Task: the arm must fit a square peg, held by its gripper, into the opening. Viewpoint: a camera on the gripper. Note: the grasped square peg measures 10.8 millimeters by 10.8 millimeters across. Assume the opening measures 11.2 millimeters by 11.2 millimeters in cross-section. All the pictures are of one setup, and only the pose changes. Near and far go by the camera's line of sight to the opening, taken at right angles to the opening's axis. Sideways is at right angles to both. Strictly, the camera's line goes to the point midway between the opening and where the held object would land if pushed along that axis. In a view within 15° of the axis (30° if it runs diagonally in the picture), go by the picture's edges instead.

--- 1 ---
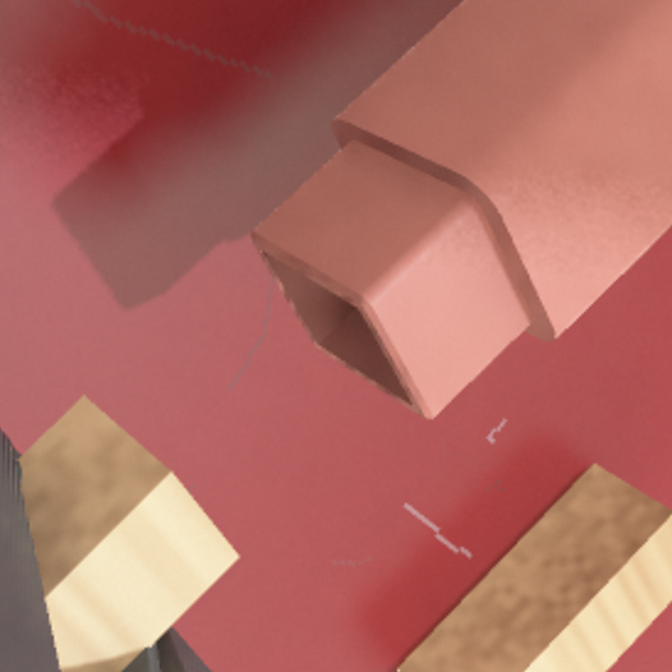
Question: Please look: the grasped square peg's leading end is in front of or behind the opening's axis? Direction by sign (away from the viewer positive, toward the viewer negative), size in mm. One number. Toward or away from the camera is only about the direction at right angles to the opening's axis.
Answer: -3.0
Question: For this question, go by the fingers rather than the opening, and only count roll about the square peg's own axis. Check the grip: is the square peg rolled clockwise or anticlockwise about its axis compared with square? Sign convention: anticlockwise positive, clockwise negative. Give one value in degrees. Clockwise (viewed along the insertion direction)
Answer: -25
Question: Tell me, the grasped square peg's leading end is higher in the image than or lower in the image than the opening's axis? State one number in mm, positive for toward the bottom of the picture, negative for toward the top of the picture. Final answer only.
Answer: -0.9
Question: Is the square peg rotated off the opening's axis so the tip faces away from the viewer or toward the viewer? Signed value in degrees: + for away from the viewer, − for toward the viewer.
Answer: -2
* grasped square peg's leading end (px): x=160, y=475

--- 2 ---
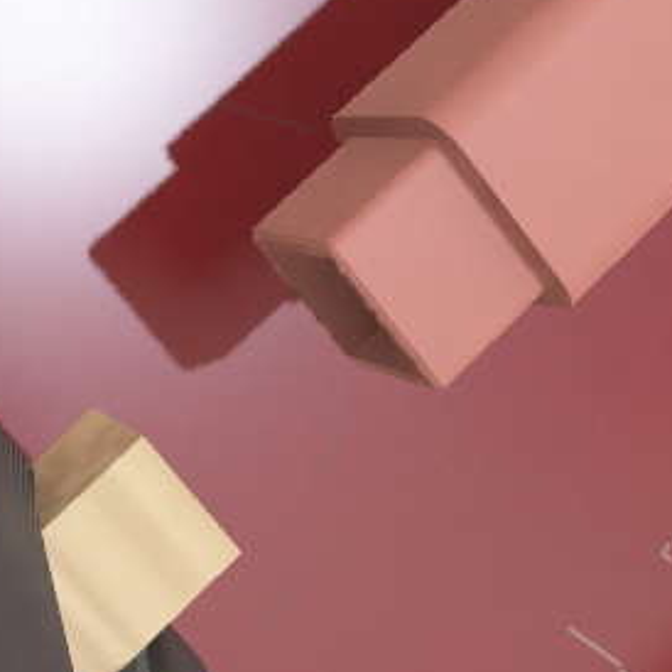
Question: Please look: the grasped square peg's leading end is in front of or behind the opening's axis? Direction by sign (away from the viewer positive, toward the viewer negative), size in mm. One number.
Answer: 0.0
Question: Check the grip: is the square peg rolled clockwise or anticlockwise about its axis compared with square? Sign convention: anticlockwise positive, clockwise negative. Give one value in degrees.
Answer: 0
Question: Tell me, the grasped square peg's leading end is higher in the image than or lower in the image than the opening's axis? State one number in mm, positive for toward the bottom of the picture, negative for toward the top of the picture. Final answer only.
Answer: 0.0
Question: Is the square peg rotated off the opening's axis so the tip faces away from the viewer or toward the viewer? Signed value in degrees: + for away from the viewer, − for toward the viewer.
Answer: 0
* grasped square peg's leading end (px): x=164, y=477

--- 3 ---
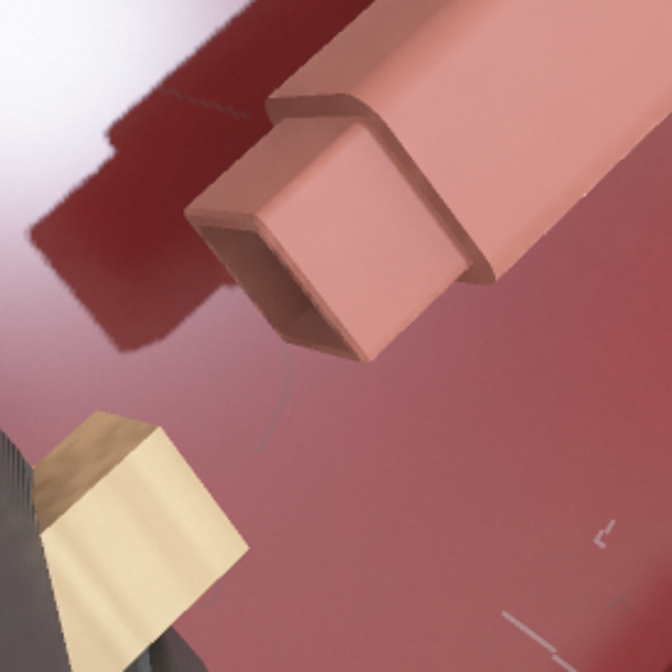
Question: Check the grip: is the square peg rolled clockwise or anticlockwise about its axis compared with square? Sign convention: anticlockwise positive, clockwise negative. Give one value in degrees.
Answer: 0
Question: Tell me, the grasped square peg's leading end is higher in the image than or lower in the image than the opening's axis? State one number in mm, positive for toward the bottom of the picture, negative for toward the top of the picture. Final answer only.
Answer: 5.0
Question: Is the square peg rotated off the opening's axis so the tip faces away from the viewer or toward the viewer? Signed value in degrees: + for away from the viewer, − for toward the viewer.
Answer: 6
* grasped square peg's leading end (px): x=170, y=476

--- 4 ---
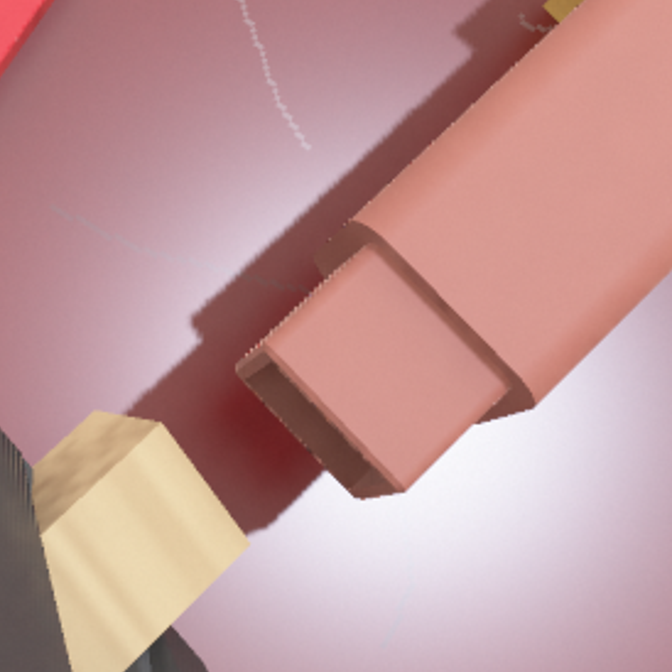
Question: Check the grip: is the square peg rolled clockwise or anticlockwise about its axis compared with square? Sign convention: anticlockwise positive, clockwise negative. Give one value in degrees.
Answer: 0
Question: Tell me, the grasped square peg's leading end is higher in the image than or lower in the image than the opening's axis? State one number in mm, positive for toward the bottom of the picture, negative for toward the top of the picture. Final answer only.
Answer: -4.5
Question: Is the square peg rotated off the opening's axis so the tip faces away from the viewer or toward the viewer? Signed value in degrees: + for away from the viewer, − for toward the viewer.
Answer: 9
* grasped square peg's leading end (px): x=170, y=474
